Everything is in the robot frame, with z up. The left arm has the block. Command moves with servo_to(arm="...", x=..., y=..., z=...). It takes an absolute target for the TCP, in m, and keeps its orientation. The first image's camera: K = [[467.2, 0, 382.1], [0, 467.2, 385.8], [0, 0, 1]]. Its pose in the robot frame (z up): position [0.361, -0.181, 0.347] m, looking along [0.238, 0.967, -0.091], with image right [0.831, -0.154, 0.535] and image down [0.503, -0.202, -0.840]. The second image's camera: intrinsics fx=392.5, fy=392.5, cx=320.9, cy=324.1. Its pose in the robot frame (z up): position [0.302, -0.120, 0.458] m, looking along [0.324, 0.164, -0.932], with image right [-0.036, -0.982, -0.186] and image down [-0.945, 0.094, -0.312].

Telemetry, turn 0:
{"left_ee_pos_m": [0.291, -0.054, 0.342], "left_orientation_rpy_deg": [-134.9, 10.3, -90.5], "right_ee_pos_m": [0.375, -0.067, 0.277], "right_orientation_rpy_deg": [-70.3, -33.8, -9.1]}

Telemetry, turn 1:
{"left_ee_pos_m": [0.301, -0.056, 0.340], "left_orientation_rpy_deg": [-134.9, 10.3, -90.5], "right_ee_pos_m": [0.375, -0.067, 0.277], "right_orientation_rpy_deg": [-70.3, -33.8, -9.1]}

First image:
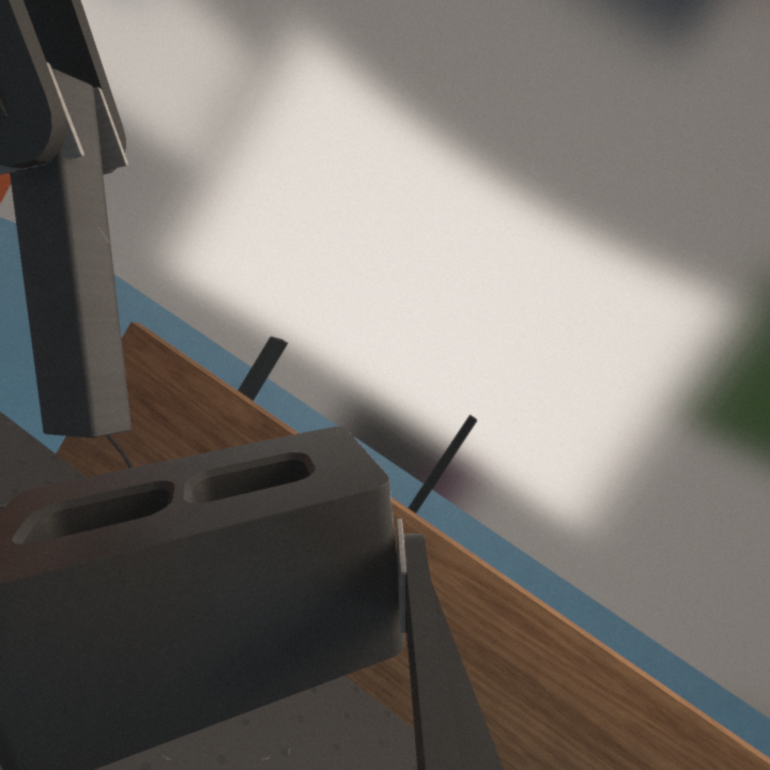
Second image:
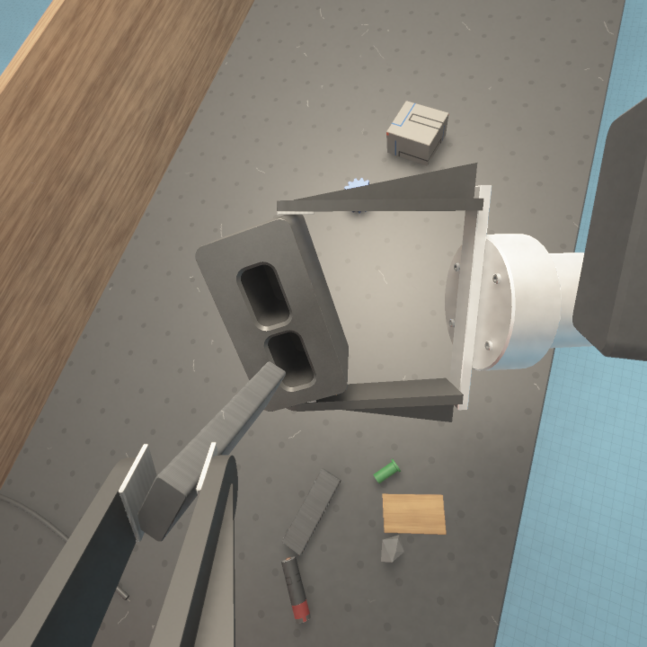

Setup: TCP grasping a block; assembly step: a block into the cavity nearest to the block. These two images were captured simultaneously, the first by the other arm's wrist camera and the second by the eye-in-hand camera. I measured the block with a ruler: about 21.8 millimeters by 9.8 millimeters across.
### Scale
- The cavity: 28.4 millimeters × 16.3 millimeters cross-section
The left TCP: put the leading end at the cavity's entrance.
servo_to(arm="left", x=0.313, y=-0.064, z=0.329)
